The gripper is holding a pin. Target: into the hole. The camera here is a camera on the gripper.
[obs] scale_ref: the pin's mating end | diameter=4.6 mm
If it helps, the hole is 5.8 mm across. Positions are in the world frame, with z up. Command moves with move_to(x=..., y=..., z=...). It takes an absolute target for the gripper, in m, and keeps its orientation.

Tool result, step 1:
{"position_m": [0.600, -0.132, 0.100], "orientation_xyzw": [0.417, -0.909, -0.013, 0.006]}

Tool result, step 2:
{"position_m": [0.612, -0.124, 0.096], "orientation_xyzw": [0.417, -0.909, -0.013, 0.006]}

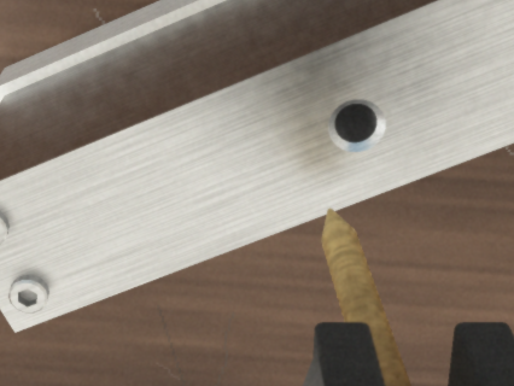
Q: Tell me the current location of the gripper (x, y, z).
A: [0.612, -0.124, 0.096]
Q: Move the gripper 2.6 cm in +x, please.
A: move_to(x=0.638, y=-0.124, z=0.096)
